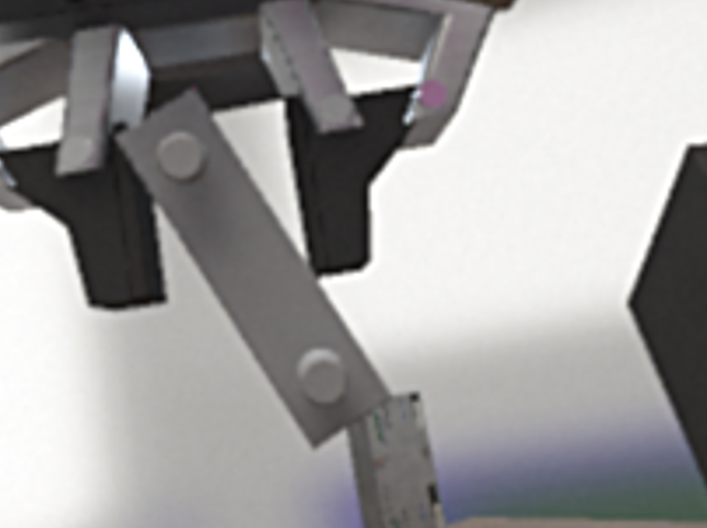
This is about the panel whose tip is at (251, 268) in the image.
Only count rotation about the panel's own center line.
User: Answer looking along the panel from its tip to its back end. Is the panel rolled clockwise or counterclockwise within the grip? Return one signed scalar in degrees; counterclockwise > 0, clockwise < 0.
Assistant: 24

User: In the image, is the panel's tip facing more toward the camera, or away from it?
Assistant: toward

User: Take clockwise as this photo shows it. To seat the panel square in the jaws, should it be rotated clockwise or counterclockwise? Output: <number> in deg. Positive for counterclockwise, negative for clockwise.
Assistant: -24
